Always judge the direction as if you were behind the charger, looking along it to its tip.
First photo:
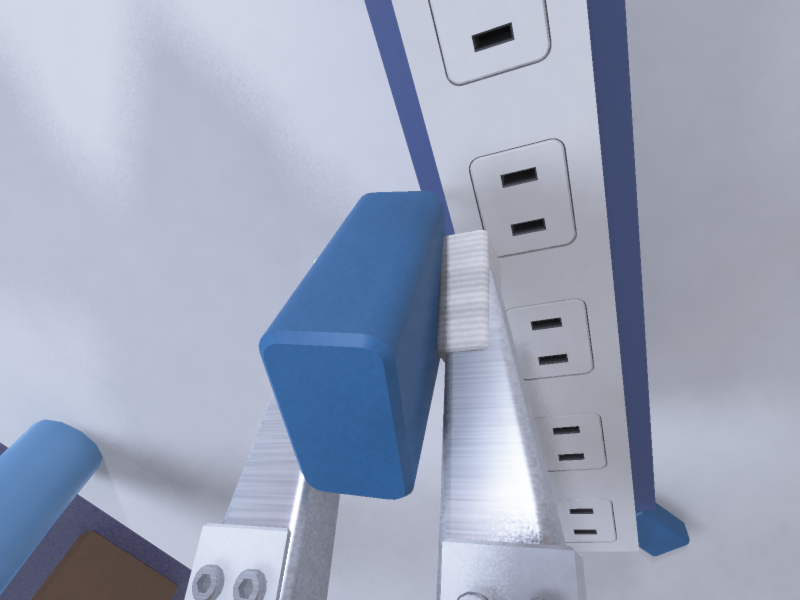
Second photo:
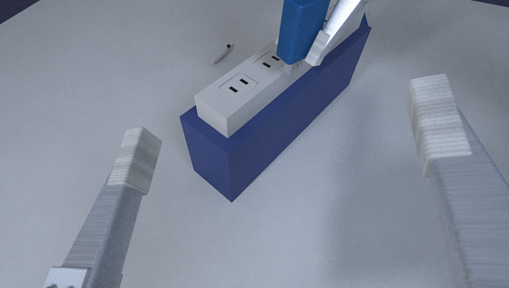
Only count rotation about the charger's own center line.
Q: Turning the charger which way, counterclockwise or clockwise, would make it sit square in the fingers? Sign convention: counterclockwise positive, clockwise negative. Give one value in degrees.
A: +11
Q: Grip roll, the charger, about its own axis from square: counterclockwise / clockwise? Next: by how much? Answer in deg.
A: Clockwise, 11°
